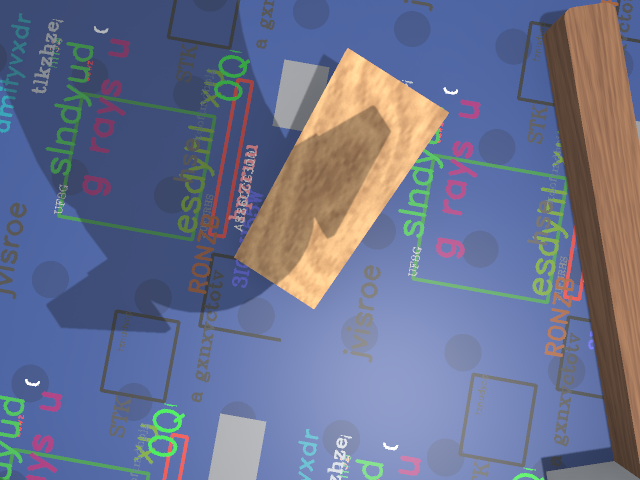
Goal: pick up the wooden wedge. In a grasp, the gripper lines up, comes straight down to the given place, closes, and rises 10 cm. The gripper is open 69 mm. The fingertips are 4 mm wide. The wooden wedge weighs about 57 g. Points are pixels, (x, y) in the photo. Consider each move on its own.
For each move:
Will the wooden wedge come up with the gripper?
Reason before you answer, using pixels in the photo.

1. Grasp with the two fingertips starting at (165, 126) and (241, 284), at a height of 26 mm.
Way in: clear.
Between the pads: nothing. They close 21 mm short of it.
Answer: No

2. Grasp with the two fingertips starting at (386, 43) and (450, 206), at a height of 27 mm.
Way in: clear.
The fingers overlap it by 21 mm from their tips.
They meet a corner or a slope.
That's too steep for friction to hold.
Answer: No

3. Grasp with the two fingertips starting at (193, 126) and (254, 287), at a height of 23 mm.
Way in: clear.
Between the pads: nothing. They close 14 mm short of it.
Answer: No

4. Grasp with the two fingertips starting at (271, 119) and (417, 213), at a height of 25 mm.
Way in: clear.
The fingers overlap it by 9 mm from their tips.
Width at the pads: 41 mm
Once gripped, the pads press on it head-on.
Weight: about 57 g
Center of mass: (345, 170), 2 mm horizontally from the middle of where it's gripped
The pads can hold that.
Answer: Yes

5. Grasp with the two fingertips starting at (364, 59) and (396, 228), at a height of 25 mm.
Way in: clear.
The fingers overlap it by 23 mm from their tips.
They meet a corner or a slope.
That's too steep for friction to hold.
Answer: No

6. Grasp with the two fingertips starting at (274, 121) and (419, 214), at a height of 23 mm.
Way in: clear.
The fingers overlap it by 11 mm from their tips.
Width at the pads: 41 mm
Once gripped, the pads press on it head-on.
Weight: about 57 g
Center of mass: (345, 170), 2 mm horizontally from the middle of where it's gripped
The pads can hold that.
Answer: Yes
